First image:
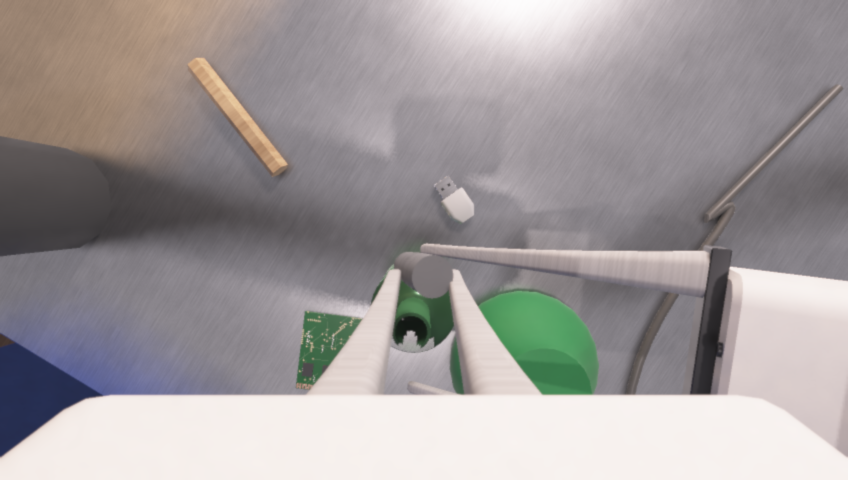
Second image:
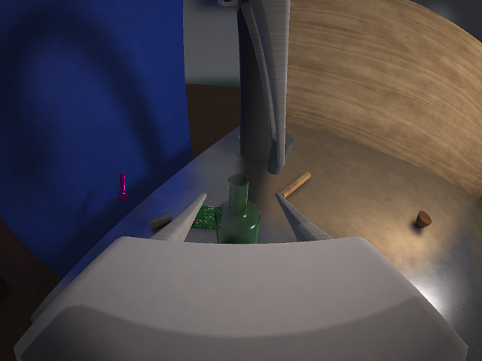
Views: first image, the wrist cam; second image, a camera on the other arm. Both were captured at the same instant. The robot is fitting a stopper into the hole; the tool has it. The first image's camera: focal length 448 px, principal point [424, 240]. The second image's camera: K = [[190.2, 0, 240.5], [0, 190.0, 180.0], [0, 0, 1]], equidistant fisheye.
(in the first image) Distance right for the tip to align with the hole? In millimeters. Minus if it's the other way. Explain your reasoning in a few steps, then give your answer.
Tip at [408, 266], hole at [411, 331]
Gap along the axis ≈ 10.1 mm
Pushed straight in, it lands at [409, 264]
Its miss has a component of 2.0 px left
Scale that way ≈ 2.26 px/mm
Offset = 2.0 / 2.26 = 0.9 mm
So: +0.9
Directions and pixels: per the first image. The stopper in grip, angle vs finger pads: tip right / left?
left
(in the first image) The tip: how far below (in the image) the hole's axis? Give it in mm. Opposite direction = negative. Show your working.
Tip at [408, 266], hole at [411, 331]
Gap along the axis ≈ 10.1 mm
Pushed straight in, it lands at [409, 264]
Its miss has a component of 67.8 px toward the top of the picture
Scale that way ≈ 2.24 px/mm
Offset = 67.8 / 2.24 = 30.3 mm
So: -30.3
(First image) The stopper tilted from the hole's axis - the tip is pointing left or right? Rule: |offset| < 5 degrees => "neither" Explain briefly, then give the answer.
Tip at [408, 266]
30 mm back along its center line: [428, 274]
If it were straight, that would be at [405, 276]
The difference has a component of 23.2 px right
At about 2.83 px/mm, that's 23.2 / 2.83 = 8.2 mm
Its back end leans asin(8.2 / 30) = 16° that way, so its tip points left
So: left
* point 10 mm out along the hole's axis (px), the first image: [410, 337]
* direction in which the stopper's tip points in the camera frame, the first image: [-0.27, -0.04, 0.96]
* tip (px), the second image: [274, 169]
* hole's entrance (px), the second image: [238, 180]
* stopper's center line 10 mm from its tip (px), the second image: [276, 161]
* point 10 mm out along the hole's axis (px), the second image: [238, 170]
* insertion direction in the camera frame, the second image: [-0.03, 0.78, 0.63]
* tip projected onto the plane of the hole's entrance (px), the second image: [272, 178]
